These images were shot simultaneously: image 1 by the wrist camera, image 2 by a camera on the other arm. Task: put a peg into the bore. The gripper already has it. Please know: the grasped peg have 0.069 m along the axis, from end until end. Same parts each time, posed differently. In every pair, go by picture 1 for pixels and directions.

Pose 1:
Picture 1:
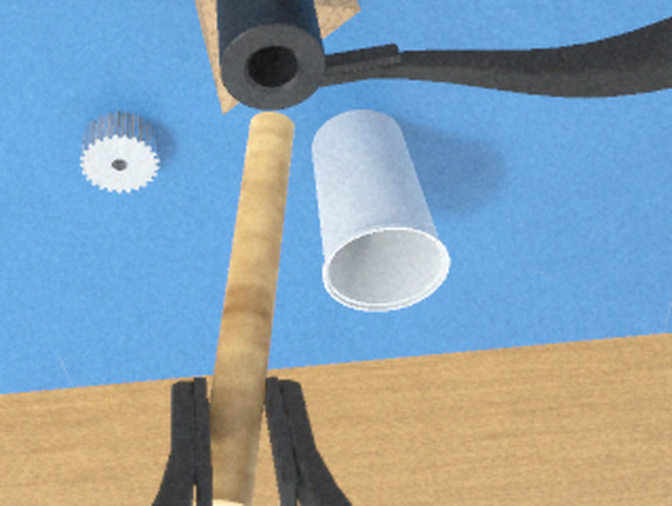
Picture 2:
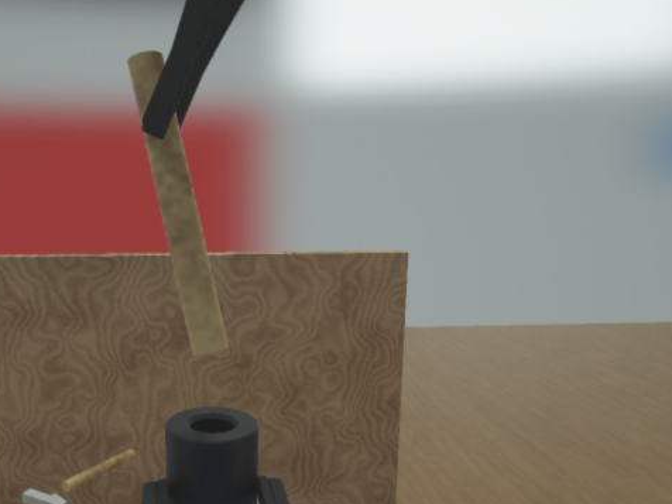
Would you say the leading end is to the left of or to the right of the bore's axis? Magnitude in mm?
1.6 mm left
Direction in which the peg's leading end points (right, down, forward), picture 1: [0.13, -0.78, 0.61]

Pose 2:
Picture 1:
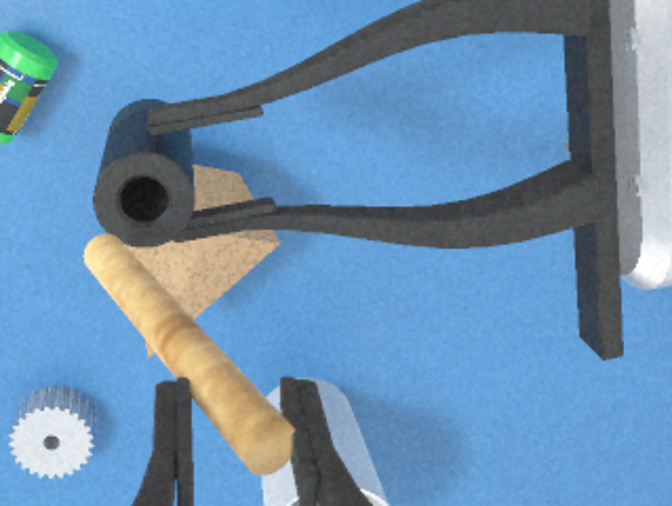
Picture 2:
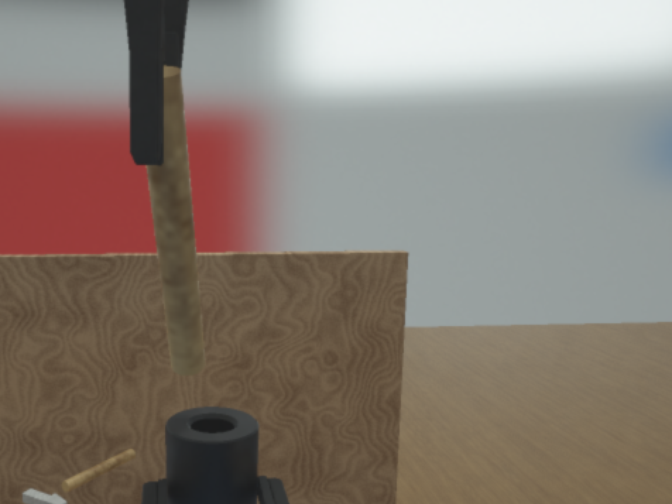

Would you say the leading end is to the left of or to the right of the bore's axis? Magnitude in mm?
6.8 mm left
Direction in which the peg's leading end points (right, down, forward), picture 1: [-0.46, -0.26, 0.85]

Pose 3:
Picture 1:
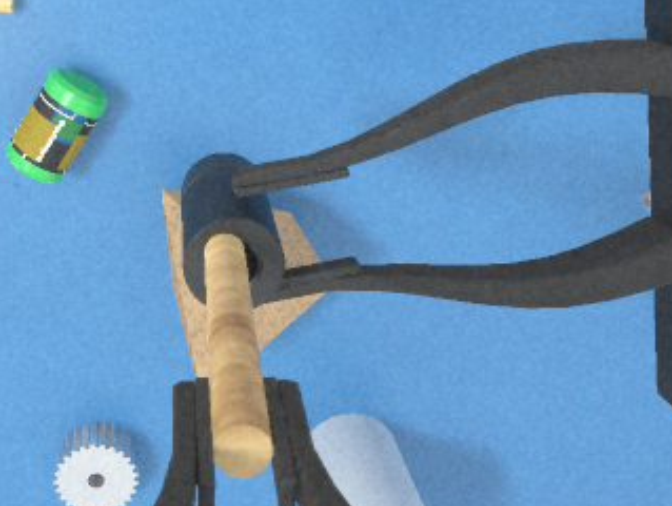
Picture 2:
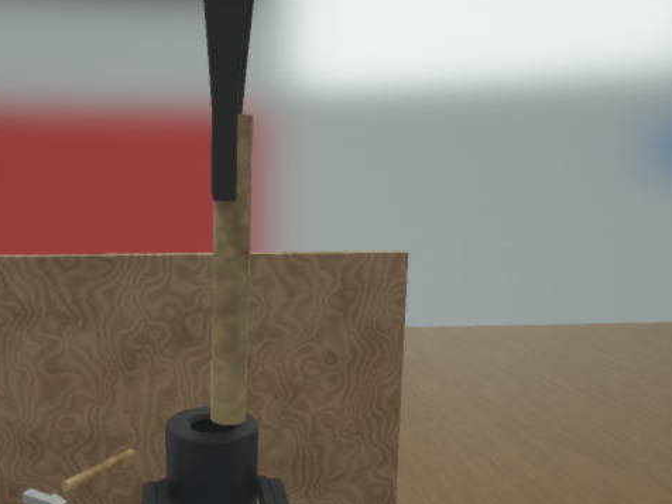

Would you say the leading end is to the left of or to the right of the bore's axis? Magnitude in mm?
1.6 mm left
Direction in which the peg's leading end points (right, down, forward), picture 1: [-0.04, -0.25, 0.97]

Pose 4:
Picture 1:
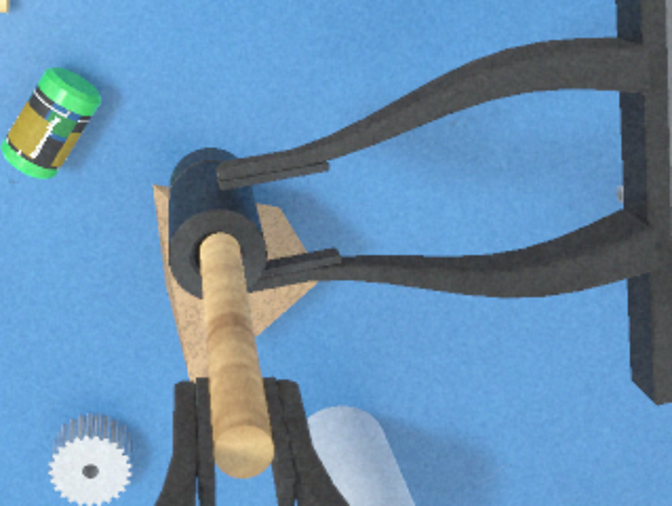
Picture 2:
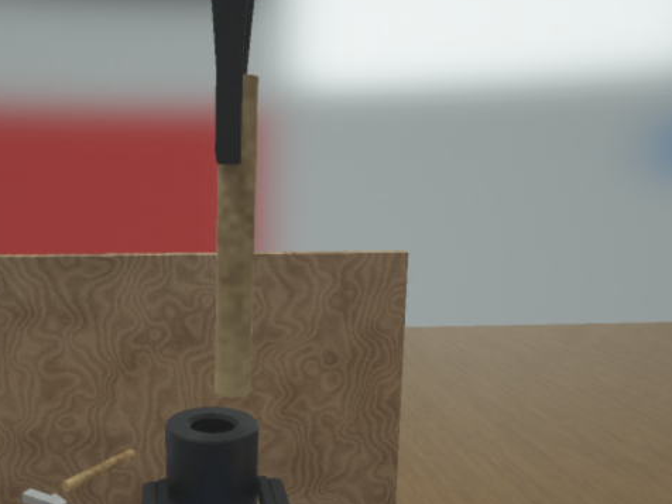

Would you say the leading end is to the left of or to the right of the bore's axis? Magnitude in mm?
0.6 mm right
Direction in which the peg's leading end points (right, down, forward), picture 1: [-0.06, -0.25, 0.97]

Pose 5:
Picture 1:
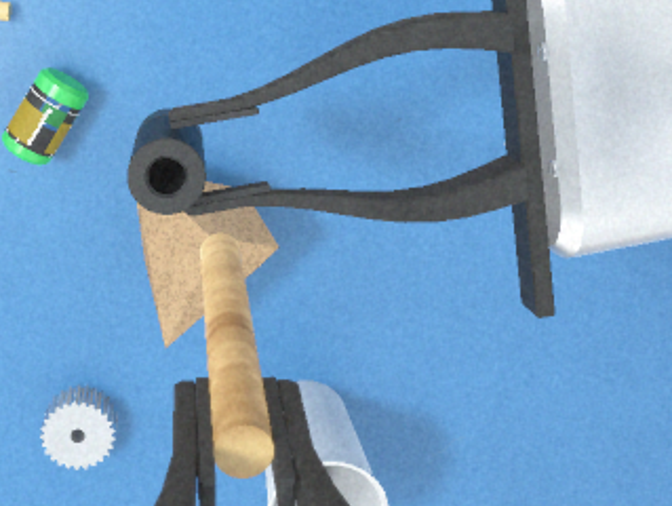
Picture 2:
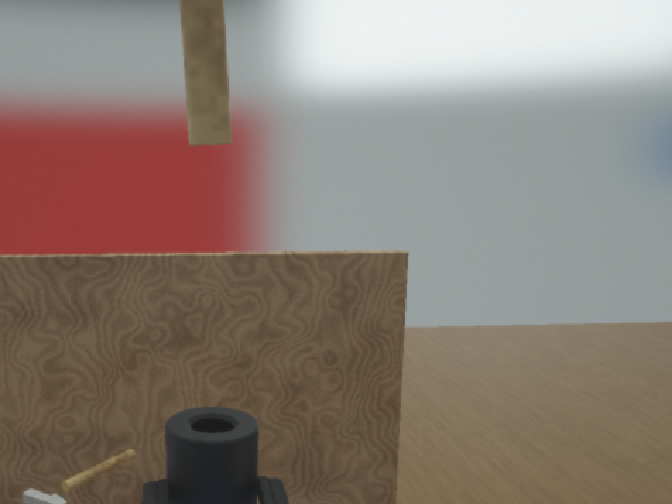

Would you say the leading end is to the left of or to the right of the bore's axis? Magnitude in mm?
12.4 mm right
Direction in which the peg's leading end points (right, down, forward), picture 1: [-0.06, -0.25, 0.97]
